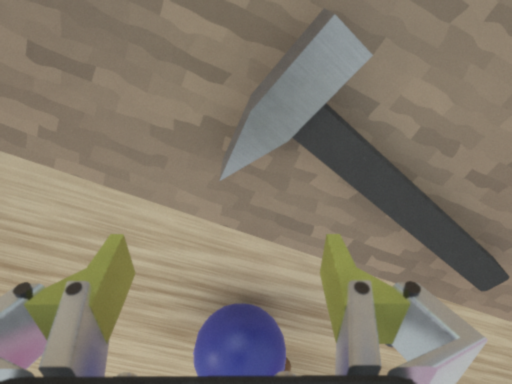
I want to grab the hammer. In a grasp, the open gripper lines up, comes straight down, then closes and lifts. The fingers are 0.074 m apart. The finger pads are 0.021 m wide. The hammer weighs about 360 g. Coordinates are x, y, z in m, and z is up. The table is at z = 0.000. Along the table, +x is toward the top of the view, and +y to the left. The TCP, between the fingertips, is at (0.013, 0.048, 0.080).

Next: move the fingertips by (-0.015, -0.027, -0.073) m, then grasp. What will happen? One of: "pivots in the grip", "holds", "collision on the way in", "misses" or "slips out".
collision on the way in
